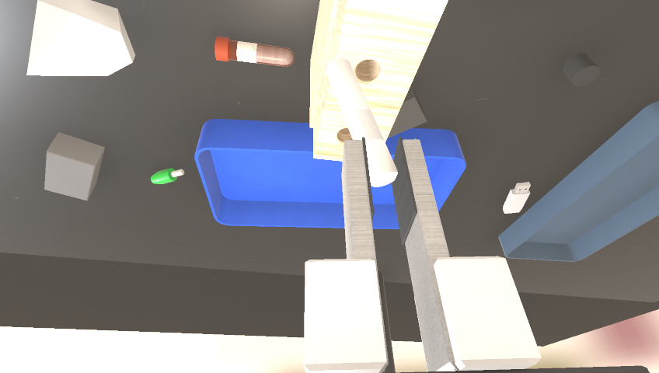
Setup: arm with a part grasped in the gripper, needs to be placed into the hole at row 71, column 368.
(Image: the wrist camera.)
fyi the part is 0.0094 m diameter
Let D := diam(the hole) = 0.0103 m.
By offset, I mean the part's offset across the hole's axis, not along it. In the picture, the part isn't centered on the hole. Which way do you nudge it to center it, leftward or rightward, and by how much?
Rightward, 11.5 mm

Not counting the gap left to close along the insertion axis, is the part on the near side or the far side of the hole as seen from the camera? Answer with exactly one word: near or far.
near

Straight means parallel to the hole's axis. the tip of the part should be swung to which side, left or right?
right

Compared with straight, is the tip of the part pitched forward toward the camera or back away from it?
The tip is pitched forward toward the camera.

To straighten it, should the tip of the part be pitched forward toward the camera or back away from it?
The tip should be pitched back away from the camera.

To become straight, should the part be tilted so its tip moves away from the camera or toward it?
It should be tilted so its tip moves away from the camera.
